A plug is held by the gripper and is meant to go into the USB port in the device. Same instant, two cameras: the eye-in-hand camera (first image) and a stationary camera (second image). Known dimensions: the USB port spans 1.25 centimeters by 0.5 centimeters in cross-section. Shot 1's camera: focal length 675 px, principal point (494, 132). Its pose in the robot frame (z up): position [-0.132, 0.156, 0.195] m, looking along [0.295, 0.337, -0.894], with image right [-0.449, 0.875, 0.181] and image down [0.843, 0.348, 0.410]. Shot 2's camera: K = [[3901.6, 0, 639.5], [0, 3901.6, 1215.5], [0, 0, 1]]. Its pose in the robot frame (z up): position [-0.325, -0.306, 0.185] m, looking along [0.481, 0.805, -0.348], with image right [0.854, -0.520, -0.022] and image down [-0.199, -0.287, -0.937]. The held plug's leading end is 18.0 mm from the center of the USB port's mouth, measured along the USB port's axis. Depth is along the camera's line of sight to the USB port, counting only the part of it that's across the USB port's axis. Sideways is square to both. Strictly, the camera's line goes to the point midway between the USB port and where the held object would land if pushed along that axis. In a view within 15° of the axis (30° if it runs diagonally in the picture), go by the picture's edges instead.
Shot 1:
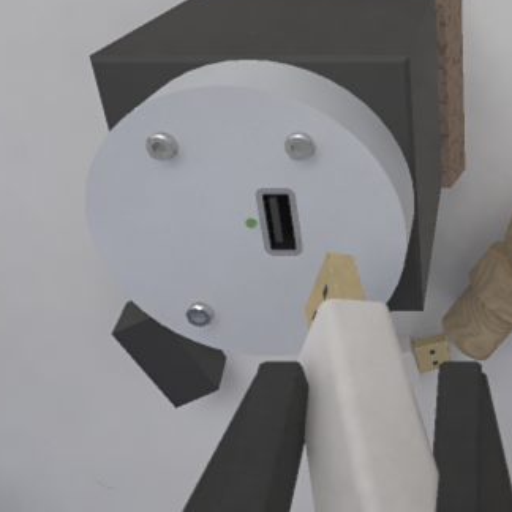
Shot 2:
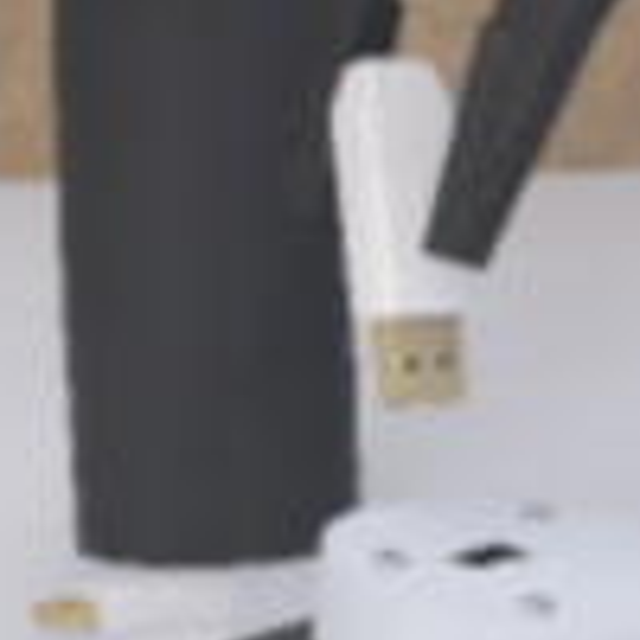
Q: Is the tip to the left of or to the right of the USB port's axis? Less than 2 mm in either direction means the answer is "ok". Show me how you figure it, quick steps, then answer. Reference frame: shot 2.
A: Tip at (425, 406), USB port at (489, 555)
Gap along the axis ≈ 18.0 mm
Pushed straight in, it lands at (411, 531)
Its miss has a component of 80.1 px to the left
Scale that way ≈ 7.14 px/mm
Offset = 80.1 / 7.14 = 11.2 mm
Answer: left

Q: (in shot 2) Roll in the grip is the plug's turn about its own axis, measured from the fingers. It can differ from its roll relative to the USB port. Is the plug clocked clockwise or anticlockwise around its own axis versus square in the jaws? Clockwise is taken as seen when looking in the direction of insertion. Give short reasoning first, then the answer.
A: Across its tip, its midline runs from (388, 408) to (461, 403)
Square in the fingers, that would run from (401, 406) to (448, 405)
So it's rolled about 25° clockwise
Answer: clockwise

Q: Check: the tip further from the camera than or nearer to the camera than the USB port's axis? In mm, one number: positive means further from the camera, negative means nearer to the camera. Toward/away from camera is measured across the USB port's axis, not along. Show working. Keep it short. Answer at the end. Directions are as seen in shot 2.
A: Shot 2: tip at (425, 406), USB port at (489, 555)
Shot 1: tip at (328, 281), USB port at (279, 222)
Let g be the gap along the axis, d the offset away from shot 2's camera, and s the offset to the right in shot 2
s ≈ -11.2 mm
In shot 2 it looks 19.2 mm out along the axis: 0.96 g + 0.28 d = 19.2
In shot 1 it looks 11.3 mm across the axis (right is positive): 0.89 d - 0.45 s = 11.3
Solving: g = 17.9 mm, d = 7.0 mm
Answer: 7.0

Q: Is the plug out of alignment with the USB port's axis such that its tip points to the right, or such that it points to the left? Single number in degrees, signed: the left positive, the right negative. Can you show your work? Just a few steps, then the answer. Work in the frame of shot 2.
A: Tip at (425, 406)
30 mm back along its center line: (400, 185)
If it were straight, that would be at (449, 189)
The difference has a component of 49.8 px to the left
At about 7.34 px/mm, that's 49.8 / 7.34 = 6.8 mm
Its rear end leans asin(6.8 / 30) = 13° that way, so its tip points to the right
Answer: -13

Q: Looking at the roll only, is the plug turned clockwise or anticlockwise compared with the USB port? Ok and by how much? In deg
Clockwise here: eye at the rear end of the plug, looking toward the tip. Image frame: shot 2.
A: clockwise, 24°

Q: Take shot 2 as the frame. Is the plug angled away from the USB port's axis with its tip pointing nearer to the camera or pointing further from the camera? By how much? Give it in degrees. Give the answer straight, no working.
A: nearer, 17°
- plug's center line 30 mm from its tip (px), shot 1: (363, 439)
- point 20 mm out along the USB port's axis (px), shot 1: (243, 289)
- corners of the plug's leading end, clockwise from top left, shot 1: (326, 250), (354, 254), (330, 310), (303, 308)
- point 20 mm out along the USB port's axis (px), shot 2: (506, 415)
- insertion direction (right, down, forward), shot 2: [-0.13, 0.89, 0.43]
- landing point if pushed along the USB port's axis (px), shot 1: (350, 221)
